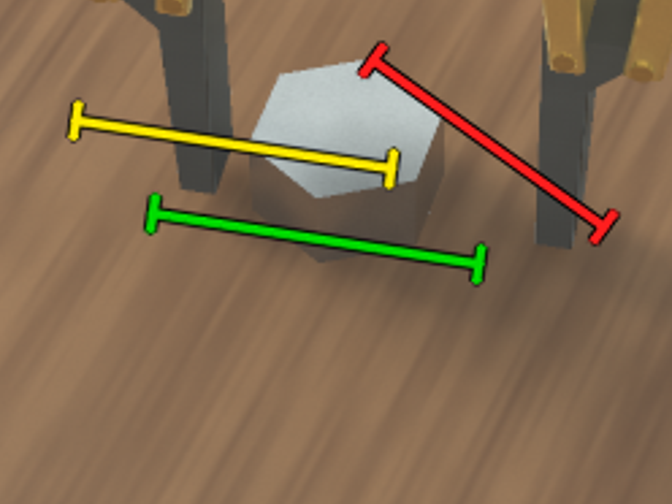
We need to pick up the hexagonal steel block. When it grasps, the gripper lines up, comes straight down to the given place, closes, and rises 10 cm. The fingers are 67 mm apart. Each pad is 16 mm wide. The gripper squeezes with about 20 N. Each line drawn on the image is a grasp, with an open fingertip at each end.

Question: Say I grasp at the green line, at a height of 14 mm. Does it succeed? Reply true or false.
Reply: false
